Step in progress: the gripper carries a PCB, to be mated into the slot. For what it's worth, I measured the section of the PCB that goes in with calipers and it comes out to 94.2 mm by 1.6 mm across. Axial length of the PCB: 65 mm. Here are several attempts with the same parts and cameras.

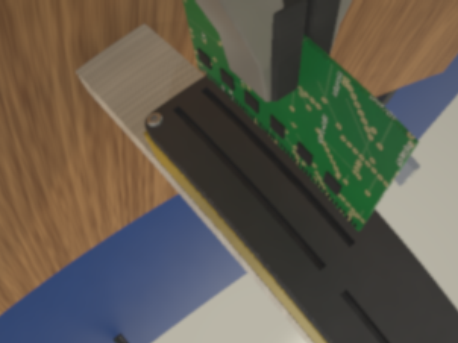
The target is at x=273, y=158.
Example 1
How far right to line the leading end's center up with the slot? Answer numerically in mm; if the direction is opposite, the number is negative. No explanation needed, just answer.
0
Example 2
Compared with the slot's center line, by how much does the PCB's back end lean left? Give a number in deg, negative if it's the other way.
0
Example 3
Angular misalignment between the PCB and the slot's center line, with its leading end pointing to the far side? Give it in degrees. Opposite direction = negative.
0
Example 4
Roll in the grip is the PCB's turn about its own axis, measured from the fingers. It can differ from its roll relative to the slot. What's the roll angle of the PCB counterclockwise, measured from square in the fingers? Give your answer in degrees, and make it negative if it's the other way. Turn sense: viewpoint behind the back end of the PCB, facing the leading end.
0
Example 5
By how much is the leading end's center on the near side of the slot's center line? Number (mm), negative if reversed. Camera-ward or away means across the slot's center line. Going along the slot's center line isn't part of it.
0
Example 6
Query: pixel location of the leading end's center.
x=274, y=138
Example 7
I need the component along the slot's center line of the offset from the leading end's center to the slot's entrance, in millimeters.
17 mm

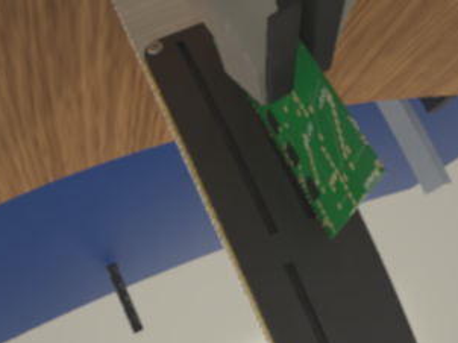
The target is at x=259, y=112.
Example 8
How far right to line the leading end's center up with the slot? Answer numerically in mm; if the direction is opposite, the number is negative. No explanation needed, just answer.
-5
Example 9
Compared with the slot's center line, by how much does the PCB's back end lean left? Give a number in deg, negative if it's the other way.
0
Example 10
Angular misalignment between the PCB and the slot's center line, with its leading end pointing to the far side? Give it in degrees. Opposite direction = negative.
-1
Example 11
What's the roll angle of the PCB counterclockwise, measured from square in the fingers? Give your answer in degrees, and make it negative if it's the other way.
-12
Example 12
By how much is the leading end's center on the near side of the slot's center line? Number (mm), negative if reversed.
10
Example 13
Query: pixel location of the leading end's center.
x=270, y=131
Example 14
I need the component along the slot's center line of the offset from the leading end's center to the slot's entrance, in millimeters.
3 mm

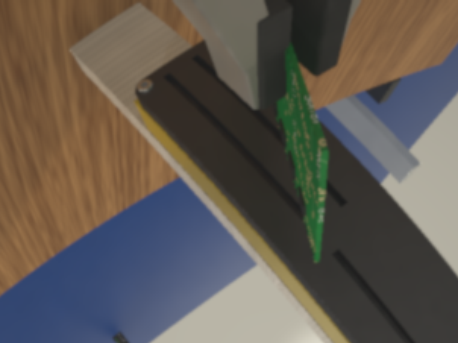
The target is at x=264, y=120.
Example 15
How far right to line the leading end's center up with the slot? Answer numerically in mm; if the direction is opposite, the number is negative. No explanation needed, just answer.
-9
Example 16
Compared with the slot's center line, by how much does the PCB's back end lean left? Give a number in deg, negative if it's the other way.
5
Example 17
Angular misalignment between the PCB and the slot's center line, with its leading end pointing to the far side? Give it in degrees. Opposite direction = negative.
-6
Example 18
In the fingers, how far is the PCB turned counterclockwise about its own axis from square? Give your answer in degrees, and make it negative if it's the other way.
-28
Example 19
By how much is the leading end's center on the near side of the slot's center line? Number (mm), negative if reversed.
18
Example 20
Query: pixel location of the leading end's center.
x=286, y=147
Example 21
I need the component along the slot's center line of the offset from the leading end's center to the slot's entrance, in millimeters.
10 mm
